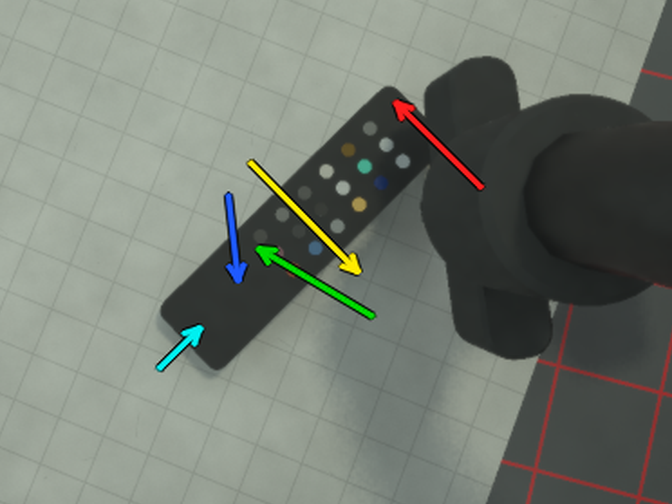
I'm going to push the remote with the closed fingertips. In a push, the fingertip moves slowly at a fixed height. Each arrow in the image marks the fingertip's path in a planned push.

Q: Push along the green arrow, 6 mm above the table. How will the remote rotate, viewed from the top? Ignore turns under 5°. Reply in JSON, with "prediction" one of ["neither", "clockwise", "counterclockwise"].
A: {"prediction": "clockwise"}
